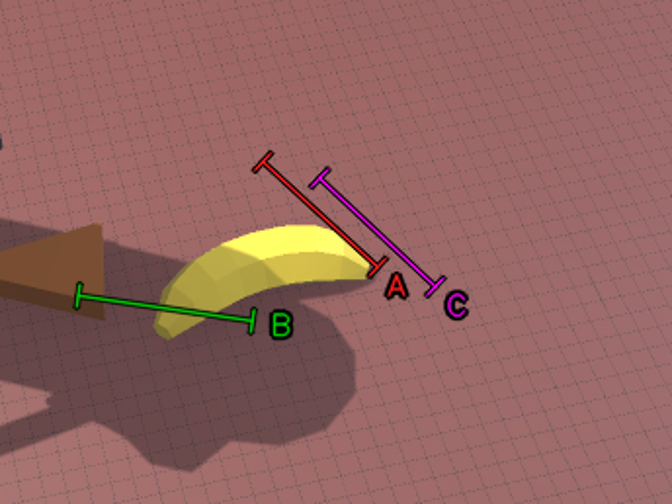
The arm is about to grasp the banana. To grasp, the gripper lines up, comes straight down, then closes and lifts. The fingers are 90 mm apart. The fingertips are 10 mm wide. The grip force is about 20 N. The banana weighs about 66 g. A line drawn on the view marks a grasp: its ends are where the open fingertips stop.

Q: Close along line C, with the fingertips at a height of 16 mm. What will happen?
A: The fingers miss it, and close on air.
